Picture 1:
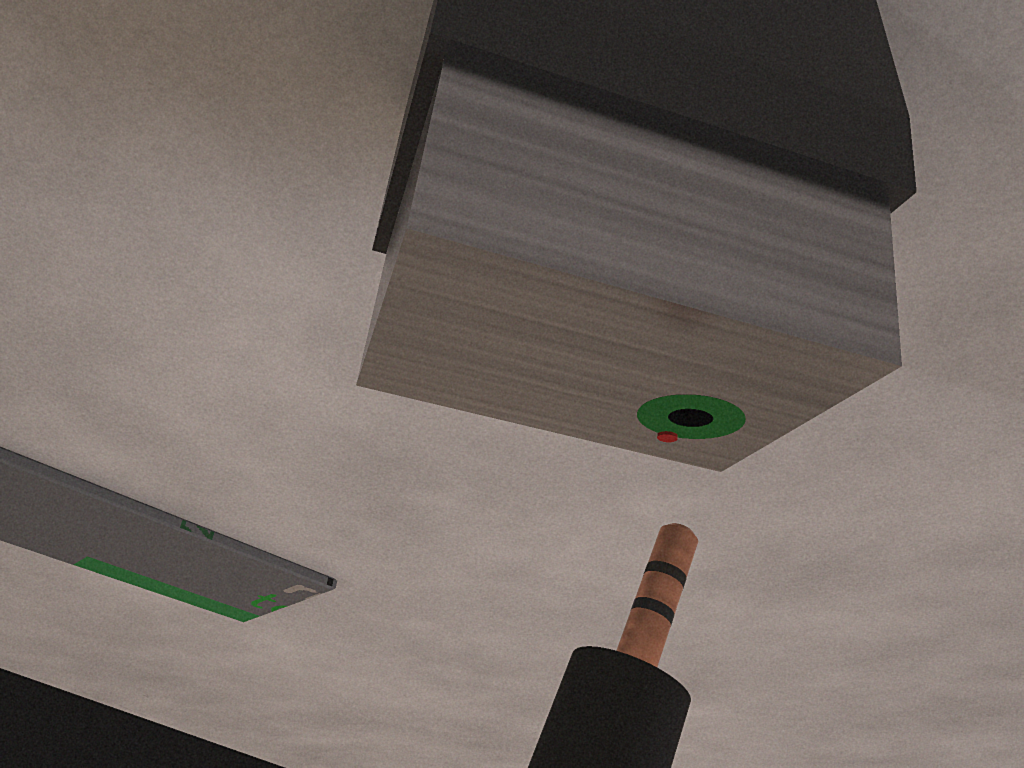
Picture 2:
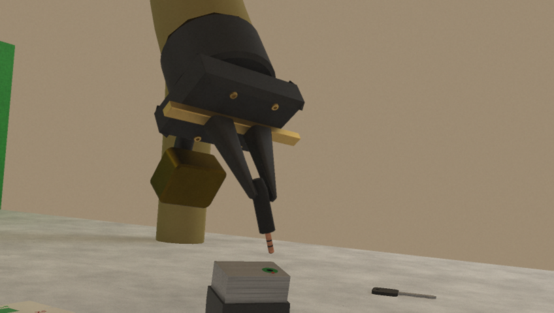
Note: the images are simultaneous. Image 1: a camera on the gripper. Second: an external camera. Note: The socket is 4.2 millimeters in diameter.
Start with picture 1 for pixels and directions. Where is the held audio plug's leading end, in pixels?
[680, 531]

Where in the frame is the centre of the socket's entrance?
[690, 417]

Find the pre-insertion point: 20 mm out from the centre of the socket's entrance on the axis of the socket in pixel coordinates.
[681, 633]

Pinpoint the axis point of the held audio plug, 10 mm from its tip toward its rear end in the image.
[645, 632]

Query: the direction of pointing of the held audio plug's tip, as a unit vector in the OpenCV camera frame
[0.39, -0.75, 0.53]

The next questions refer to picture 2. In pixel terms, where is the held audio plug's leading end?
[271, 252]

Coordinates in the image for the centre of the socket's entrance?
[269, 270]

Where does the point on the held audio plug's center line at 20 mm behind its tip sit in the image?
[265, 221]

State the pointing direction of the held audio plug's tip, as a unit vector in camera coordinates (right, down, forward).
[0.18, 0.97, 0.16]

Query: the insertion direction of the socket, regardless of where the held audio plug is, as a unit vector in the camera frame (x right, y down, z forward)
[-0.13, 0.99, 0.11]

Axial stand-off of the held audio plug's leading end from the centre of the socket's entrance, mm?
11 mm

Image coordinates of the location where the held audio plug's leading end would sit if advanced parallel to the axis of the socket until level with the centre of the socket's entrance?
[269, 270]

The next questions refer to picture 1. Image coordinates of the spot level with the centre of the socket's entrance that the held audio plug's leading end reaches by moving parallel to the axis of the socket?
[685, 416]

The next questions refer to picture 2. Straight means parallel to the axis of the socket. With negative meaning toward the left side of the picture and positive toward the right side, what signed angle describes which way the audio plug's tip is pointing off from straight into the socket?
+18.1°

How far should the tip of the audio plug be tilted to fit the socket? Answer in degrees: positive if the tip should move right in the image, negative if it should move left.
-18.1°

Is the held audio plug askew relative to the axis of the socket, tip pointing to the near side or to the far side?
Far side

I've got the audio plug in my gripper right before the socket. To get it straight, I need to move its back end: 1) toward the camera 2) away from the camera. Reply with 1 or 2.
2

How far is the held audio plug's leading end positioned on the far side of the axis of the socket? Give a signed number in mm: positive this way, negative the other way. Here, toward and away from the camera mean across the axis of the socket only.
0
